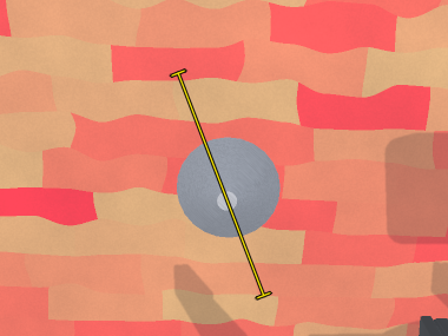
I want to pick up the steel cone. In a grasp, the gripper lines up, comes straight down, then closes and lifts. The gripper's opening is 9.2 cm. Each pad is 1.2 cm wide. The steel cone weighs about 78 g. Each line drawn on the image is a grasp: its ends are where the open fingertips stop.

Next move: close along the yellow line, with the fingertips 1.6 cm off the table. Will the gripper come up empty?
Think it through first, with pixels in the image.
Open fingertips: [178, 73] and [263, 295]
Way in: clear.
The fingers overlap it by 0.3 cm from their tips.
They meet a corner or a slope.
That's too steep for friction to hold.
Answer: Yes.
